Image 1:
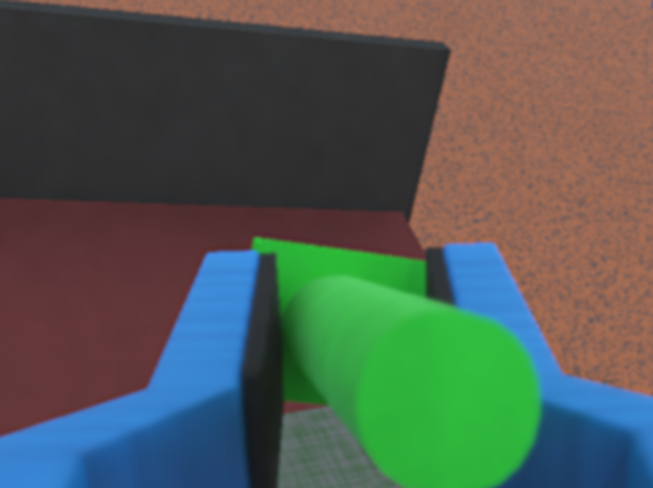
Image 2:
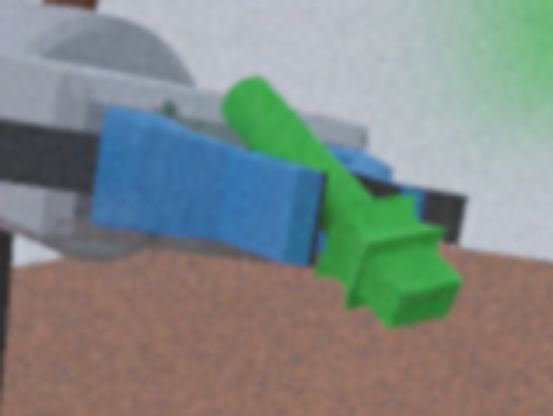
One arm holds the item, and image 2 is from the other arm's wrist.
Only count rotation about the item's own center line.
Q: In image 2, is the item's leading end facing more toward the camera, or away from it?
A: toward

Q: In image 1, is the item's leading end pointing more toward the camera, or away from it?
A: away

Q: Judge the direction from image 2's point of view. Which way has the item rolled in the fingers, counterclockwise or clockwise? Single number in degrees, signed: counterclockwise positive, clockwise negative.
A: 9.8
